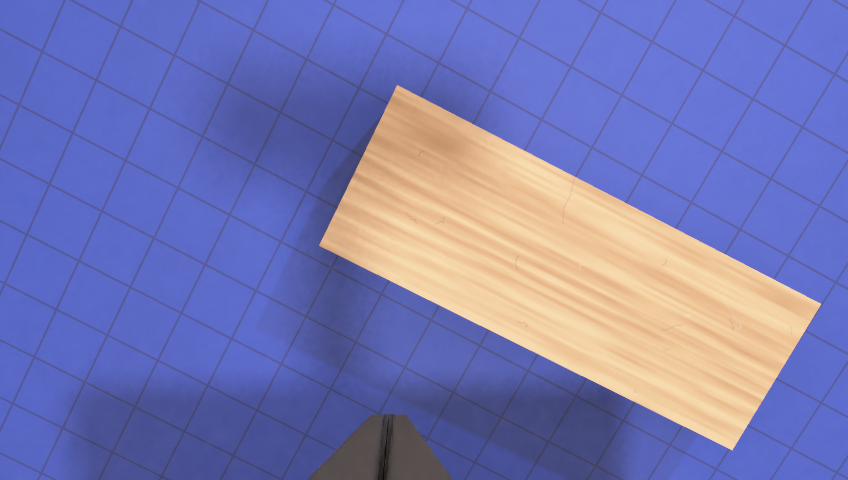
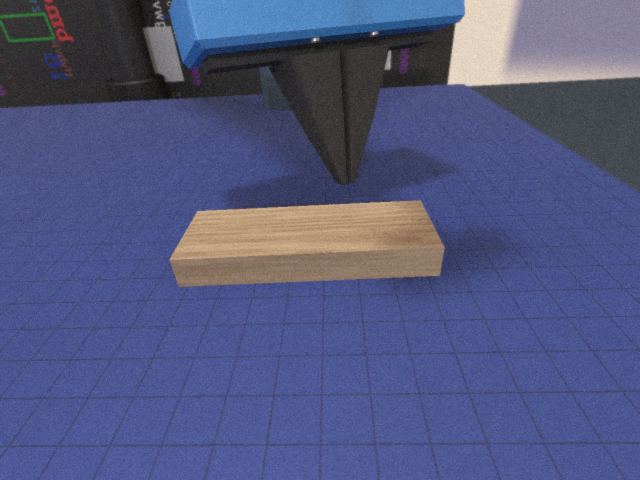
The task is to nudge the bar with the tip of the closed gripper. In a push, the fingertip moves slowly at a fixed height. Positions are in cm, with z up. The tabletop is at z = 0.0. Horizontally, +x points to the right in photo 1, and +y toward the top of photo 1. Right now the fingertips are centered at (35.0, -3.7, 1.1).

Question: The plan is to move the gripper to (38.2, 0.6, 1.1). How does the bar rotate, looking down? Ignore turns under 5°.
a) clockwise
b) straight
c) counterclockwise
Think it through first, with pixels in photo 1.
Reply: The push goes from (389, 425) to (511, 266).
In photo 1, it goes mostly up.
The center of mass is at (564, 269).
The push's line passes left of the center of mass.
Pushing up, left of the center of mass, turns it clockwise.
Answer: a
